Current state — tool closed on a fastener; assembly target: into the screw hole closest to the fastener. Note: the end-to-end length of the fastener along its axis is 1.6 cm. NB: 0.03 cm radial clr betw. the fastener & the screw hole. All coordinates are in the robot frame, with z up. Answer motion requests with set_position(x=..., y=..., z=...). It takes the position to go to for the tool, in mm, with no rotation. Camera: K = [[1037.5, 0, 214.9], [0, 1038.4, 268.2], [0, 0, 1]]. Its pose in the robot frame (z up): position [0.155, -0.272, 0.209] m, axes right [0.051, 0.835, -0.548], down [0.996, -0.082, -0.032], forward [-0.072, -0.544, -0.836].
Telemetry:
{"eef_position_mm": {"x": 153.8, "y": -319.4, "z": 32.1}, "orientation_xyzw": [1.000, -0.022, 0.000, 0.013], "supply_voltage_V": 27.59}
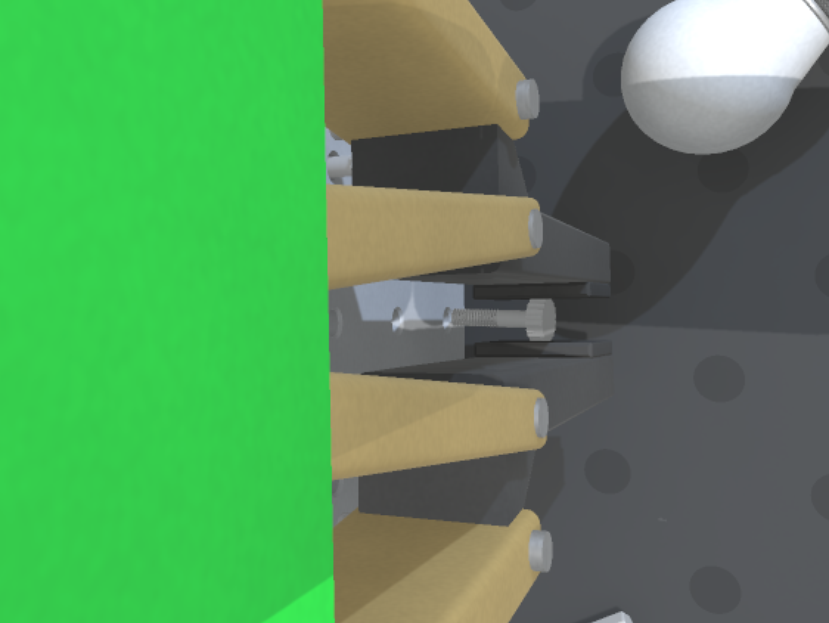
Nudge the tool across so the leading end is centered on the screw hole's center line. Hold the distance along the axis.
set_position(x=154.3, y=-319.4, z=31.5)
